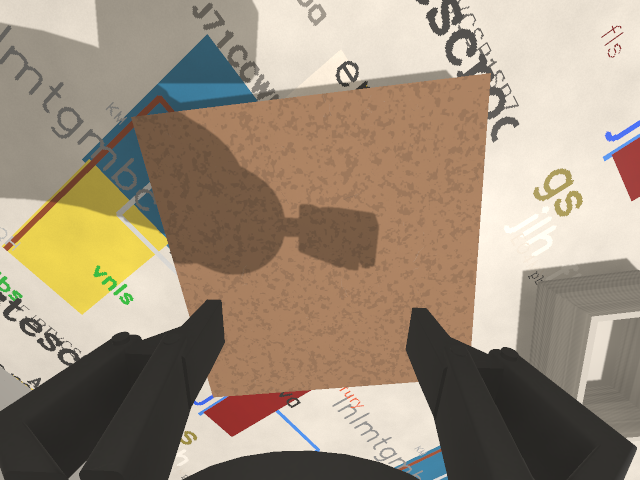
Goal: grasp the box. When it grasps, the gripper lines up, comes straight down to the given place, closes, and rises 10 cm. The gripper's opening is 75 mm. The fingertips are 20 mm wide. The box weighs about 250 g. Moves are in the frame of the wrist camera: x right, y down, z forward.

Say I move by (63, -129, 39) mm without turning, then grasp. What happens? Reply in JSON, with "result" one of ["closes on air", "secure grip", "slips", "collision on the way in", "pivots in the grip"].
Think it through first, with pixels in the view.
Open fingertips: (364, 63) and (502, 69)
Their height above the table: 7 mm
Way in: clear.
The fingers overlap it by 24 mm from their tips.
They meet a corner or a slope.
That's too steep for friction to hold.
Answer: {"result": "slips"}
